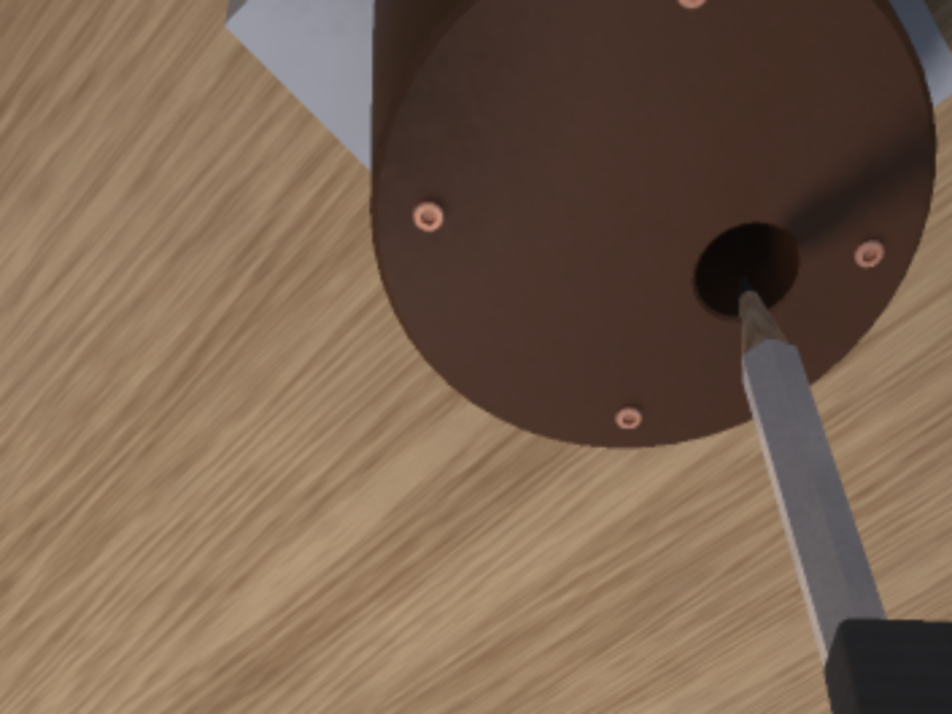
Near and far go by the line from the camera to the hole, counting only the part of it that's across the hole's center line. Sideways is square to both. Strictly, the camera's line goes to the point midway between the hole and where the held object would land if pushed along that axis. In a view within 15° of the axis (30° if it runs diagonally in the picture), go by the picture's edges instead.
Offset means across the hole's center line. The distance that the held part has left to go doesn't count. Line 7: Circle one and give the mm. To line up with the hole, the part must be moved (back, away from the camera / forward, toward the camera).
Back, away from the camera, 1 mm

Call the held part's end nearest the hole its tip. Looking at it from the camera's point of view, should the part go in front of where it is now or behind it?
behind

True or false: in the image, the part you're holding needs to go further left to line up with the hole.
False
